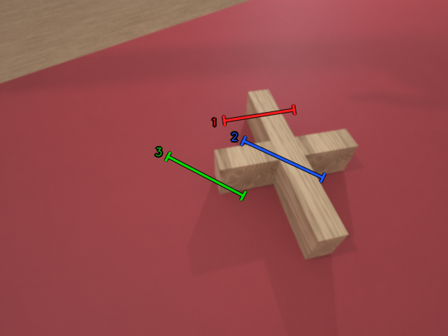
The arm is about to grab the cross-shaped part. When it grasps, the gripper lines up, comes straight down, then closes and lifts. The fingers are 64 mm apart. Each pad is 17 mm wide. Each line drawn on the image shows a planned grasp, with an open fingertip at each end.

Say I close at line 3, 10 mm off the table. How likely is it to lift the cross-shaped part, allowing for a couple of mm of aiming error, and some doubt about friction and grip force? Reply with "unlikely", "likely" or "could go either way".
unlikely
